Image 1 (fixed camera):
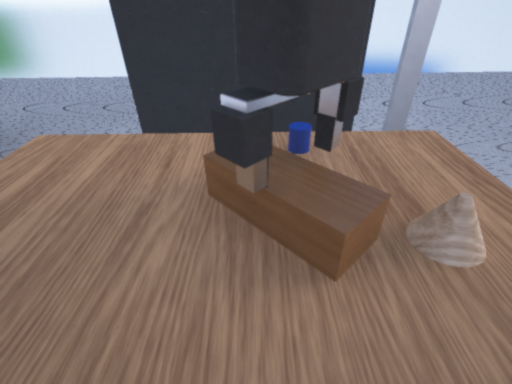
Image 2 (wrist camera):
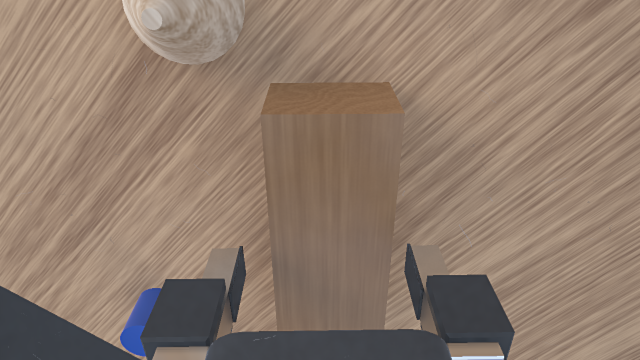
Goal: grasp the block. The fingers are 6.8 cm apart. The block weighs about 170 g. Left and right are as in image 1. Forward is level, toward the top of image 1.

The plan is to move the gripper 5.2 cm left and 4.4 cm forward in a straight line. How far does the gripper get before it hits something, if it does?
All the way
